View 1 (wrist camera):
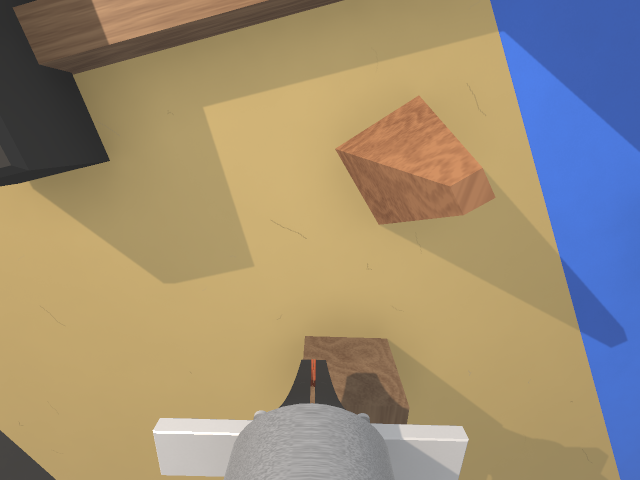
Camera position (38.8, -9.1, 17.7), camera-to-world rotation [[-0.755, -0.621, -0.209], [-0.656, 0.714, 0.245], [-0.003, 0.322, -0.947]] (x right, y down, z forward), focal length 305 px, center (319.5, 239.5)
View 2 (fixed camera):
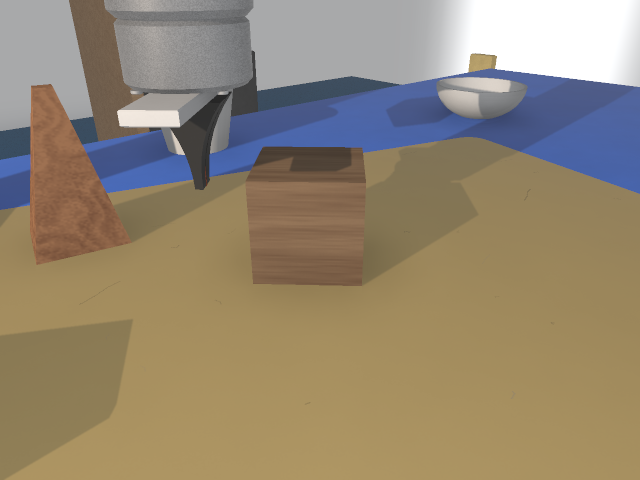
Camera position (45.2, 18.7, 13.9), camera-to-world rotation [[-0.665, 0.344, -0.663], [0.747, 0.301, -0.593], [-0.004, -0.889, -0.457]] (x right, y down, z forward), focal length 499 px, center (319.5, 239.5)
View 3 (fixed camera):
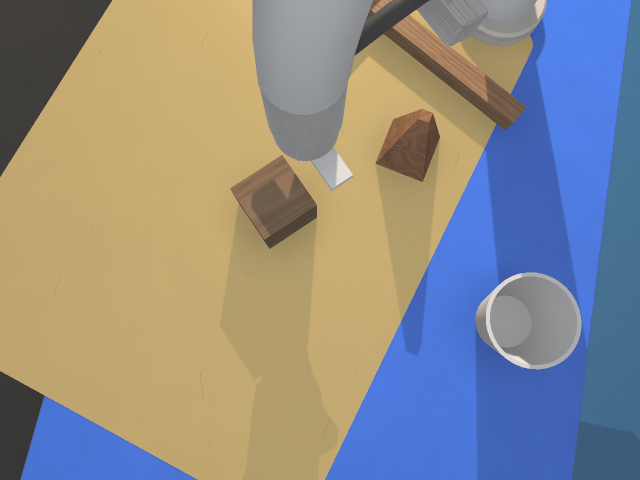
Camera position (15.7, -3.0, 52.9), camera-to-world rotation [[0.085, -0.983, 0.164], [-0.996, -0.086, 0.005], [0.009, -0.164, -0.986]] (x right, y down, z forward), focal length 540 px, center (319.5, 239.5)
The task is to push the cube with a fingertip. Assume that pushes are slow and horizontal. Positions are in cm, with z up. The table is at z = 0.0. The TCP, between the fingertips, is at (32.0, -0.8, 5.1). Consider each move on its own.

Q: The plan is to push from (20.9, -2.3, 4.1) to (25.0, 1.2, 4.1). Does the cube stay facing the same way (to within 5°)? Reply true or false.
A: false

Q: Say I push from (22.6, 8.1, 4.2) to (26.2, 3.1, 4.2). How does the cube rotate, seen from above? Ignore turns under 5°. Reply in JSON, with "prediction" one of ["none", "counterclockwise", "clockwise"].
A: {"prediction": "none"}

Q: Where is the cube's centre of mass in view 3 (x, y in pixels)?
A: (275, 203)

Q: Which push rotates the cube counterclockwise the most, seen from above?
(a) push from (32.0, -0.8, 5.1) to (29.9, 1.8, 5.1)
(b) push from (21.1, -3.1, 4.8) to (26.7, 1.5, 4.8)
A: (a)

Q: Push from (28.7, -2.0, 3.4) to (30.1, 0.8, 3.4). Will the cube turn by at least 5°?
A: Yes.

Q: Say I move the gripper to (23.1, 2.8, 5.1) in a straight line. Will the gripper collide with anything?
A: Yes.

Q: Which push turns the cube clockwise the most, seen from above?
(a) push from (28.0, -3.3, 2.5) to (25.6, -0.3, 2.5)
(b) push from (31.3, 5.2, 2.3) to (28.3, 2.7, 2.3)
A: (a)
